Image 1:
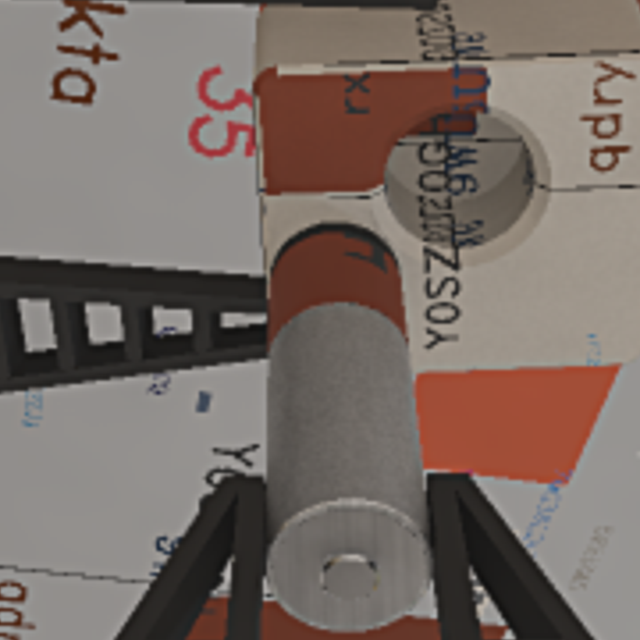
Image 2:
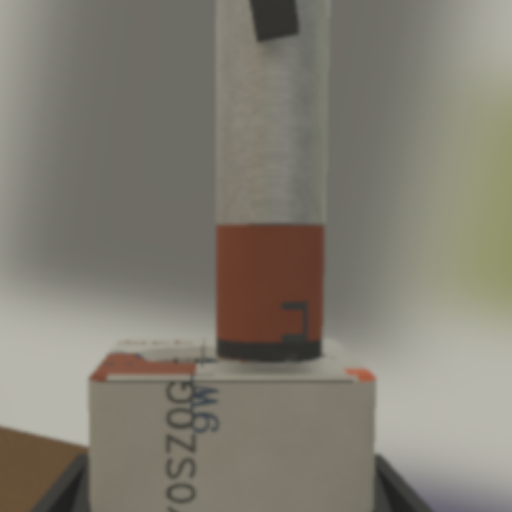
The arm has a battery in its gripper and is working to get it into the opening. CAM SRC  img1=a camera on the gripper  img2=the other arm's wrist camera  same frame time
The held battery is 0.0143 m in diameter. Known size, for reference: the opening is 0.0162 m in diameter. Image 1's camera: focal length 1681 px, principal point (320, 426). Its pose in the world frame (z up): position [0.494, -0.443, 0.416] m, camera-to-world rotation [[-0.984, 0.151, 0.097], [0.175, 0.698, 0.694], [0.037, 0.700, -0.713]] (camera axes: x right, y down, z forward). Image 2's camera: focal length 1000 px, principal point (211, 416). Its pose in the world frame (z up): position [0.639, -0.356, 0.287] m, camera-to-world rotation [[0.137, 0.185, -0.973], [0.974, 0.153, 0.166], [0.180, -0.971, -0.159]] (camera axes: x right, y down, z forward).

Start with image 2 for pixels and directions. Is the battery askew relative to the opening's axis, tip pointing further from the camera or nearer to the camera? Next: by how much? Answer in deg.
nearer, 1°
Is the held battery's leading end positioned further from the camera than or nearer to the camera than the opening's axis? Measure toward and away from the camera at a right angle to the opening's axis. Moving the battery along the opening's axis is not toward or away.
nearer
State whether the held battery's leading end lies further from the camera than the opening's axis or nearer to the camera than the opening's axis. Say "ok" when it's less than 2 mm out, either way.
nearer
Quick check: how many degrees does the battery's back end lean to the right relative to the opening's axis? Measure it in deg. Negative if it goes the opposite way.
0
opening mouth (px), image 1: (460, 187)
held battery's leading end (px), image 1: (335, 278)
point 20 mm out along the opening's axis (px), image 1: (475, 280)
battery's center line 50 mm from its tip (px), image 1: (349, 570)
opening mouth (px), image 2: (198, 354)
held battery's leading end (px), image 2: (269, 358)
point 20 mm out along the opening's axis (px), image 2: (197, 215)
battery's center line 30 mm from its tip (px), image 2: (271, 125)
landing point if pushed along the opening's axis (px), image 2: (268, 367)
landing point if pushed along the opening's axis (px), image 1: (334, 273)
